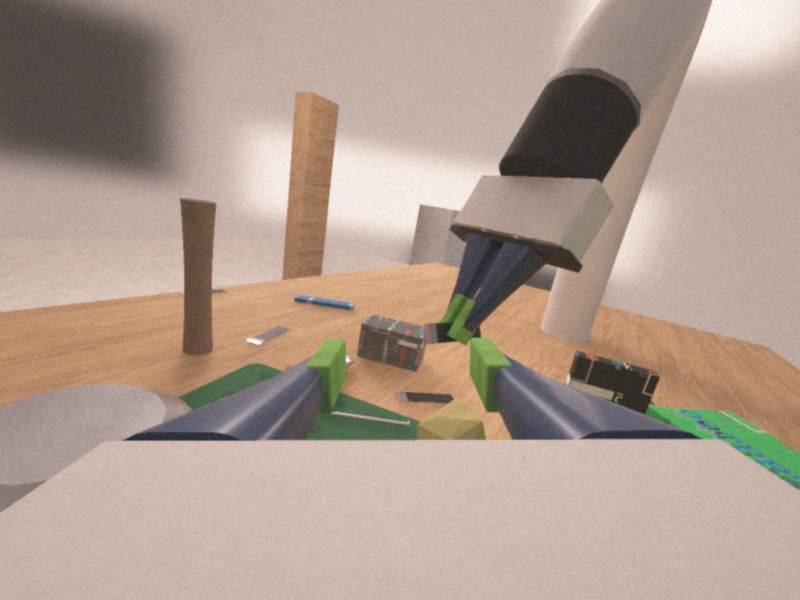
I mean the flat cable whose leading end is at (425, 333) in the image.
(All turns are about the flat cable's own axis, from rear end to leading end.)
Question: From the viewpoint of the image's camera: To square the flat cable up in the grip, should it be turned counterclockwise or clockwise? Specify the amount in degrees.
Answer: Clockwise, 27°
